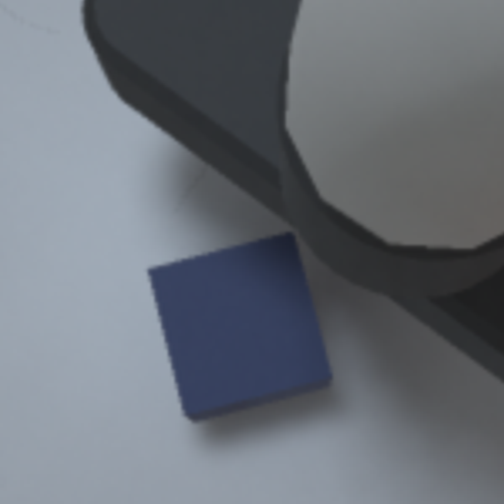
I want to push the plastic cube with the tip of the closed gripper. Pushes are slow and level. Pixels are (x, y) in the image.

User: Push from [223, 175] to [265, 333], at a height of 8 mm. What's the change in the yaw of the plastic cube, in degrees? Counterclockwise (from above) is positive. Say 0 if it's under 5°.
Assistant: -52

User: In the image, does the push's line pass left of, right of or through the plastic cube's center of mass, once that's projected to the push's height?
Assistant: Right of it

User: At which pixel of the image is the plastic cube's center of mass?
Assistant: [241, 330]
